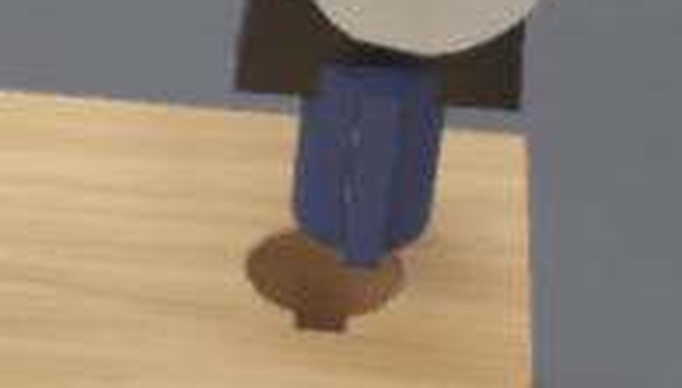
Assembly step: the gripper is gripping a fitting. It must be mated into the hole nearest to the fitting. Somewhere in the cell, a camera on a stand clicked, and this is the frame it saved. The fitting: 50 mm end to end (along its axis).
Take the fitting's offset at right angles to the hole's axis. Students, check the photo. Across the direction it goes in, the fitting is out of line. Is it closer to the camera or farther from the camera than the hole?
Farther

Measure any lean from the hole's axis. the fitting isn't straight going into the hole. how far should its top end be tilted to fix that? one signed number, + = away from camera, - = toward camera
+3°

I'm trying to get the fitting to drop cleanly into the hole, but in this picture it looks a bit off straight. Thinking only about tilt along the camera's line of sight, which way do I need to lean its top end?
Away from the camera

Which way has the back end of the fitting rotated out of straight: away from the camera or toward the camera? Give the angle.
Toward the camera, 3°

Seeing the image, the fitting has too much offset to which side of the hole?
The right

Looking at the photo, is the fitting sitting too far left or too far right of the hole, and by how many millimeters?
Too far right, 2 mm
